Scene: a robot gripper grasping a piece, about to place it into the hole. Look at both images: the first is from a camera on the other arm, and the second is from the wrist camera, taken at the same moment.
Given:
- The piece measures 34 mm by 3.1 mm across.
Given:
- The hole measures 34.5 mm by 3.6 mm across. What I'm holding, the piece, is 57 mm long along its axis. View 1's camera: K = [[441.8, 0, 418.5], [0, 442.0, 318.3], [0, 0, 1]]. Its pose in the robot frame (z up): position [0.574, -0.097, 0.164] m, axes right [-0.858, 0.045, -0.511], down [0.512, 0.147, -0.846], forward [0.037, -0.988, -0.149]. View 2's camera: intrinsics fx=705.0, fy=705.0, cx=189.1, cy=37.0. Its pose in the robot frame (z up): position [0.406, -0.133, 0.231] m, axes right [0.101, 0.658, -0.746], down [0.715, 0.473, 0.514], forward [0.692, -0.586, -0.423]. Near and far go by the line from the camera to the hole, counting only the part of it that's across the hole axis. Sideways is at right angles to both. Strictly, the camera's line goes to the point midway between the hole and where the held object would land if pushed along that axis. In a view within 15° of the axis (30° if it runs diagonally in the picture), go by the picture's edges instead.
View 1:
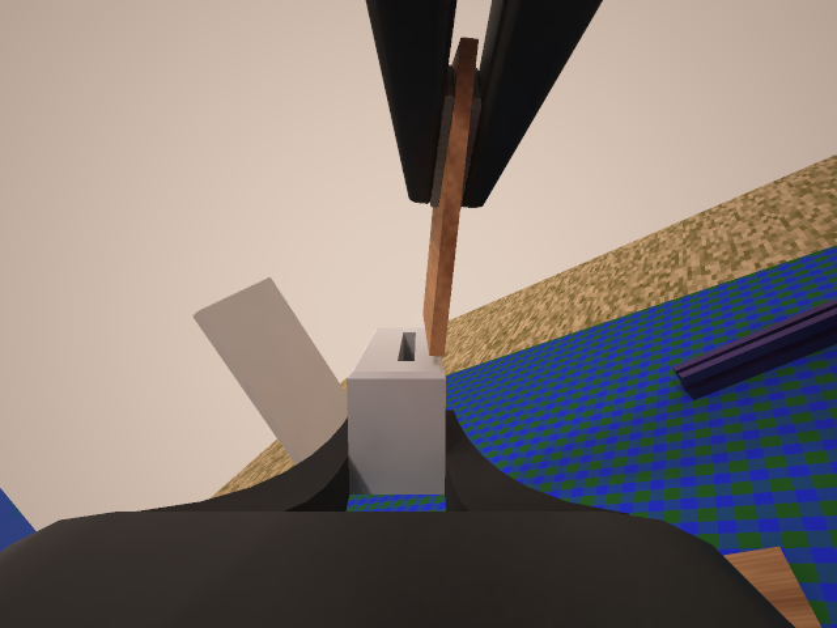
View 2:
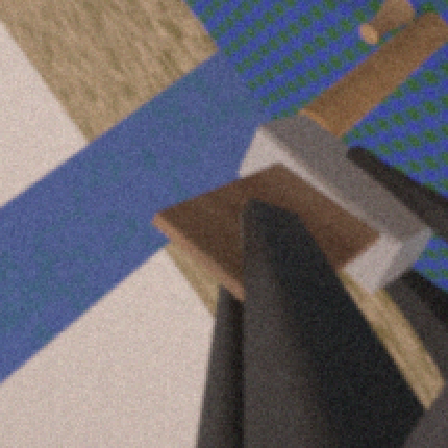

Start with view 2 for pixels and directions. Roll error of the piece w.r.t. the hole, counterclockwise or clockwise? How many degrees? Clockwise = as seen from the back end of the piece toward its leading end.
2° counterclockwise

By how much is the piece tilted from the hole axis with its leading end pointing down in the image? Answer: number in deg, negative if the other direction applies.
-3

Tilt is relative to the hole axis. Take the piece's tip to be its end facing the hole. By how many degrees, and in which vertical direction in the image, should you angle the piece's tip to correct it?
3° down

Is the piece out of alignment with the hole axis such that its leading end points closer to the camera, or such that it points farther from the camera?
Farther

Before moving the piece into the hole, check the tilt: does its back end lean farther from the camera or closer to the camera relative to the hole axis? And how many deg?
8° closer

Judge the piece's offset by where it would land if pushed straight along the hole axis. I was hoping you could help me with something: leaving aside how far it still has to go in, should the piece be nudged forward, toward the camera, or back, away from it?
back

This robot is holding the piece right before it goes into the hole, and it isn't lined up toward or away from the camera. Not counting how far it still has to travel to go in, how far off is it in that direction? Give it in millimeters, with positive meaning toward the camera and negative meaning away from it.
+7.6 mm

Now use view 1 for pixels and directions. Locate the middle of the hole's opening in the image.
[408, 344]

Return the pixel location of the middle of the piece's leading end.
[431, 332]

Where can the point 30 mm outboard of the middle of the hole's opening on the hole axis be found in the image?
[407, 222]

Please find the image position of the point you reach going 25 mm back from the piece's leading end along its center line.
[442, 225]

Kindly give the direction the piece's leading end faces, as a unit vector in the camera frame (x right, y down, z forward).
[-0.09, 0.96, 0.25]

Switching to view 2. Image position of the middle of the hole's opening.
[312, 201]

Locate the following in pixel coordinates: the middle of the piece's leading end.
[326, 200]

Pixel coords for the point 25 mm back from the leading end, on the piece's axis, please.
[282, 225]

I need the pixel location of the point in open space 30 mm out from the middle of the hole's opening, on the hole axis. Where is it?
[246, 230]

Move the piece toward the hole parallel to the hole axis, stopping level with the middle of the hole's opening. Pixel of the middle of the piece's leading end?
[334, 197]

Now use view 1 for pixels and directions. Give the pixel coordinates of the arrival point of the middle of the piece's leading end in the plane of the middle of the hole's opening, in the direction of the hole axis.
[431, 348]

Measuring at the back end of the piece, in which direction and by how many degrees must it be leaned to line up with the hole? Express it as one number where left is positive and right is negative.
+5°

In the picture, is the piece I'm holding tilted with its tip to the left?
Yes

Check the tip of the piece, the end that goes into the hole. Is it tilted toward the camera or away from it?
Away from it

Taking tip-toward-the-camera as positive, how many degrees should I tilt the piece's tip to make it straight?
6 degrees

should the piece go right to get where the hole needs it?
no

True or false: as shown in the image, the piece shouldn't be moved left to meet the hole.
False
